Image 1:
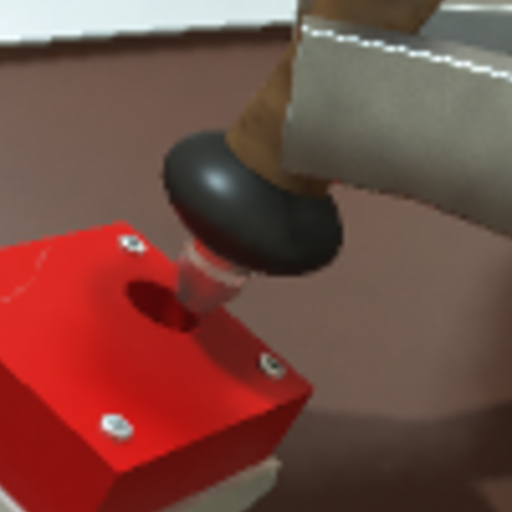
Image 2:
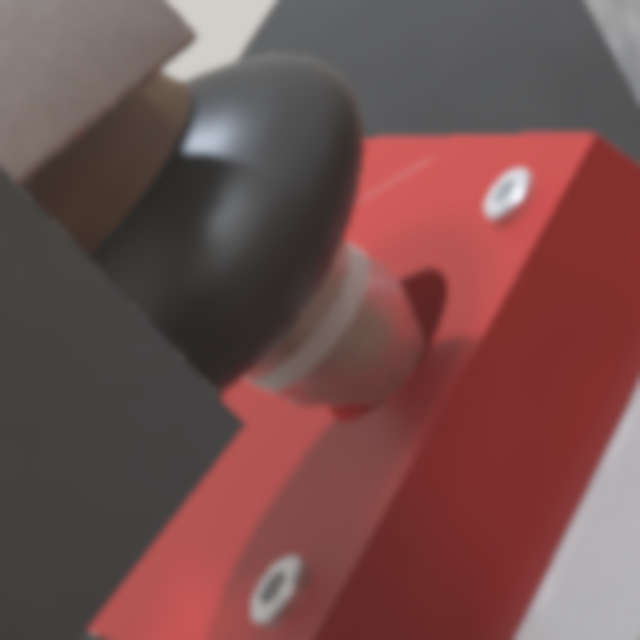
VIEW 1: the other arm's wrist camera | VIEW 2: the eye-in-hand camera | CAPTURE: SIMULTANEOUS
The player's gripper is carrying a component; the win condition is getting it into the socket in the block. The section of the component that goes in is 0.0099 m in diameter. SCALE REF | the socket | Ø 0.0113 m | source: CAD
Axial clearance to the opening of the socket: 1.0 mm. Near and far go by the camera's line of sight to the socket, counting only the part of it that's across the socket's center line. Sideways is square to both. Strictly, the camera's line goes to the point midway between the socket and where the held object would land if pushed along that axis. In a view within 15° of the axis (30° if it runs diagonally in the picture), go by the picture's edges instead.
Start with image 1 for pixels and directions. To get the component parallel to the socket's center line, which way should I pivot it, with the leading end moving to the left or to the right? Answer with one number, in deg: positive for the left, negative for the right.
0

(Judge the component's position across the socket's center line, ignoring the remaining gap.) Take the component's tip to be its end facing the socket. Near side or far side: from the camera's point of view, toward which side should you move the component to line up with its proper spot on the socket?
Near side

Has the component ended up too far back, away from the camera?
Yes

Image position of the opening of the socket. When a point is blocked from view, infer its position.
(162, 304)

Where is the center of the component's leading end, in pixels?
(192, 302)

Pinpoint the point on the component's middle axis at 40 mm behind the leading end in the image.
(334, 67)

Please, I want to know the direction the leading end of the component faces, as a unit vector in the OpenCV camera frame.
[-0.40, 0.69, 0.60]

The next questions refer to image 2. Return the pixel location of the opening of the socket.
(386, 342)

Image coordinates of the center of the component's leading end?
(394, 365)

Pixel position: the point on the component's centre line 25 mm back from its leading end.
(86, 186)

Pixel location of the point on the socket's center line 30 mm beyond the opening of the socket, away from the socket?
(23, 128)

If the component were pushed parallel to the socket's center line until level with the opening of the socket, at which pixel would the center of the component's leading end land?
(404, 371)

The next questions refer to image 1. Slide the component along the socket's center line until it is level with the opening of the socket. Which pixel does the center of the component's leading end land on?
(189, 307)

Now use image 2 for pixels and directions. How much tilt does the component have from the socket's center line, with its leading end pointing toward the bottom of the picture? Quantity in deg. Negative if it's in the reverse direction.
0
